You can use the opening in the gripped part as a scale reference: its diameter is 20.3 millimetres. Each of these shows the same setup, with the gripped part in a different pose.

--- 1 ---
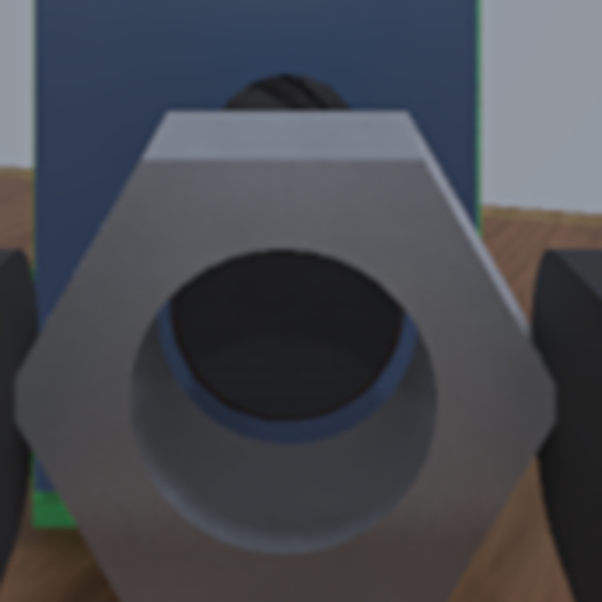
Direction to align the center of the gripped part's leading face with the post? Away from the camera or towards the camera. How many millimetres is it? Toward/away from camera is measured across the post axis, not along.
0.1 mm away

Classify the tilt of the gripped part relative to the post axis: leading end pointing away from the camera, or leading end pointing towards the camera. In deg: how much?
2 degrees towards

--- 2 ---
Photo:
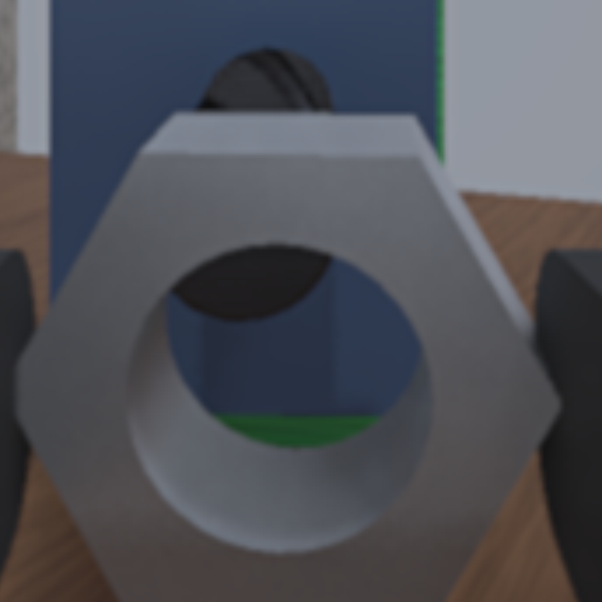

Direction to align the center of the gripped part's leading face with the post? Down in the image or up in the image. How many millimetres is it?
0.4 mm up

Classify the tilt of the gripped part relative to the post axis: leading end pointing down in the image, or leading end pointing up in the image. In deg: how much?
0 degrees

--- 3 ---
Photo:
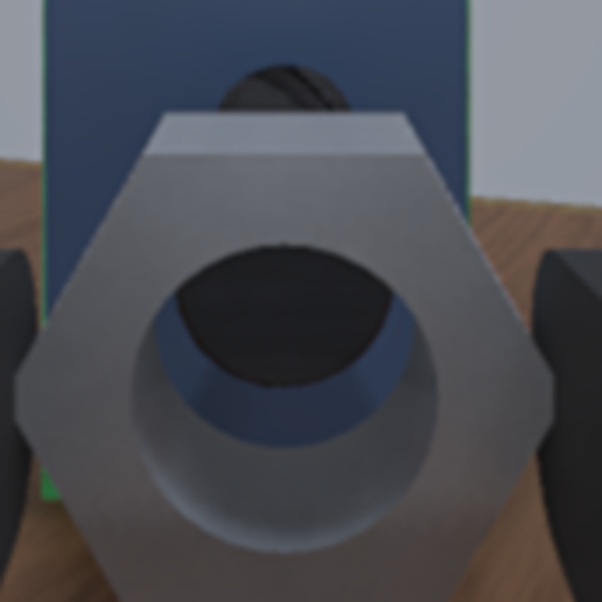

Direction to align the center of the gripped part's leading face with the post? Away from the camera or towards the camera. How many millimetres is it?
0.0 mm

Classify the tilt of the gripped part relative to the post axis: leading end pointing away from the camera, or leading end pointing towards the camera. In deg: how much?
0 degrees

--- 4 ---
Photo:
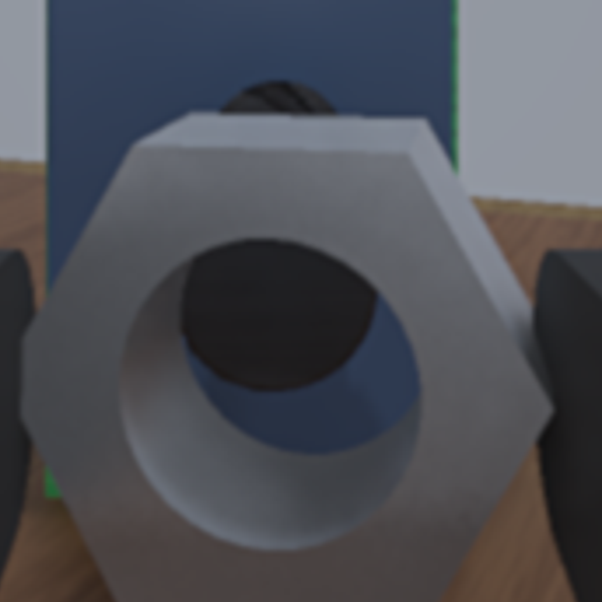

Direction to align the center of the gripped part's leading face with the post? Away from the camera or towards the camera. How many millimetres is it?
3.0 mm away

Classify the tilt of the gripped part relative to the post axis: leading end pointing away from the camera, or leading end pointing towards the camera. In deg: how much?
2 degrees away

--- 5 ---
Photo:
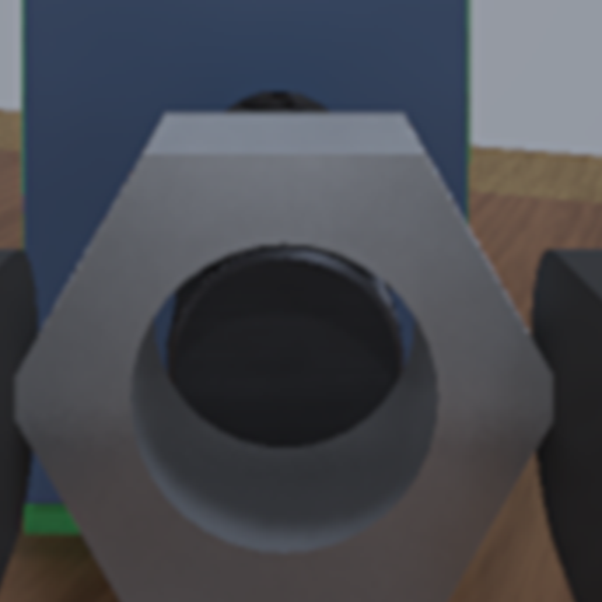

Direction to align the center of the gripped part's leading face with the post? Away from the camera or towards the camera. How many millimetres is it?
5.1 mm away

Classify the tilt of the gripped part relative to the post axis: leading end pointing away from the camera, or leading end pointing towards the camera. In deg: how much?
2 degrees away

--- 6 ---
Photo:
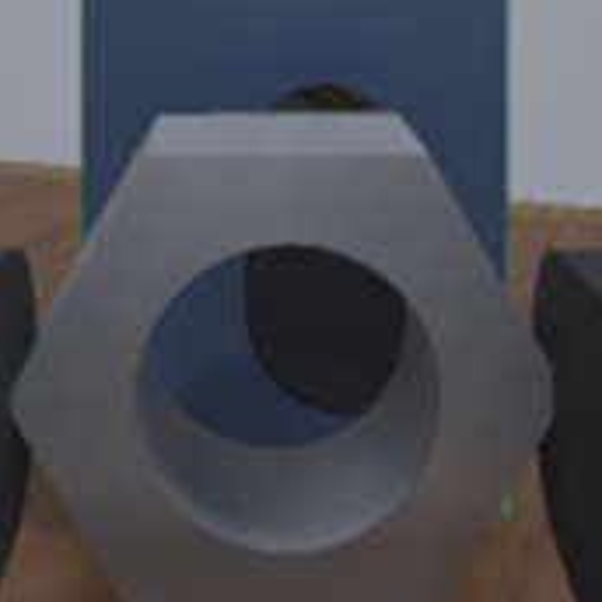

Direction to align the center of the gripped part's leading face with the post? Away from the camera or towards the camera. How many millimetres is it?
3.3 mm away
